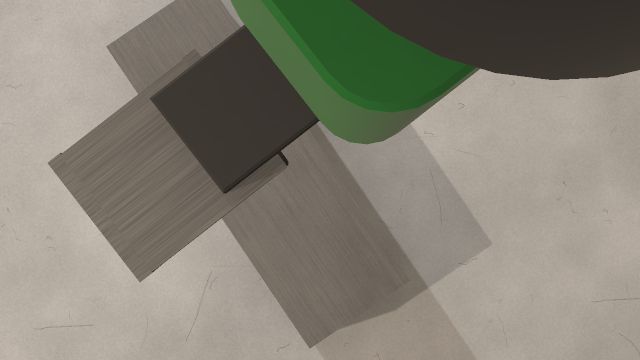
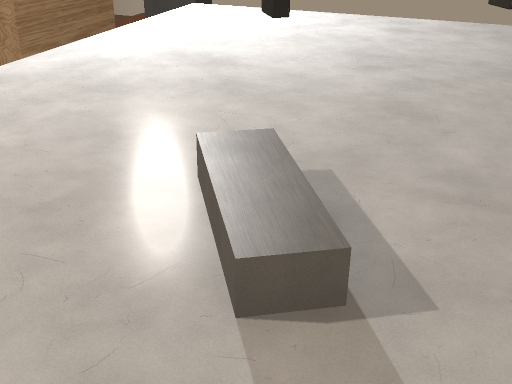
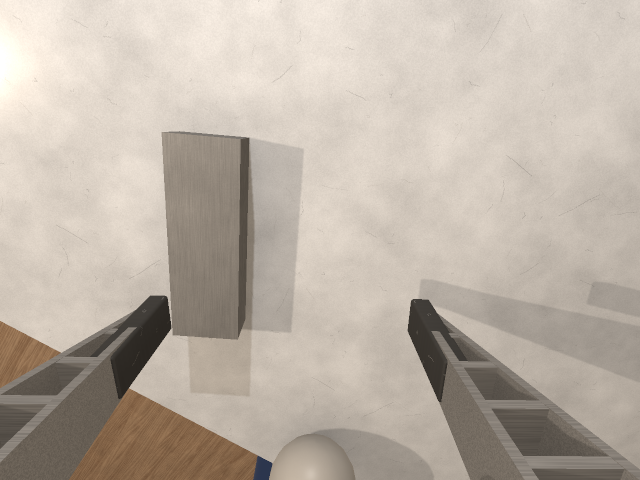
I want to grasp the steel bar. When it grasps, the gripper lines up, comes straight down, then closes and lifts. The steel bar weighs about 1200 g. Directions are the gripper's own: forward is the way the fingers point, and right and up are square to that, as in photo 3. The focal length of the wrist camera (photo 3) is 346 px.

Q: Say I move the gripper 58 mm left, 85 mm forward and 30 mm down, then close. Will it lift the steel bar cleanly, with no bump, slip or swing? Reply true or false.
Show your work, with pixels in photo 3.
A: Open fingertips: (138, 285) and (286, 287)
Their height above the table: 15 mm
Way in: clear.
The fingers overlap it by 11 mm from their tips.
Width at the pads: 43 mm
Once gripped, the pads press on it head-on.
Weight: about 1200 g
Center of mass: (209, 239), 33 mm horizontally from the middle of where it's gripped
That's more twist than the pads can resist.
Answer: false
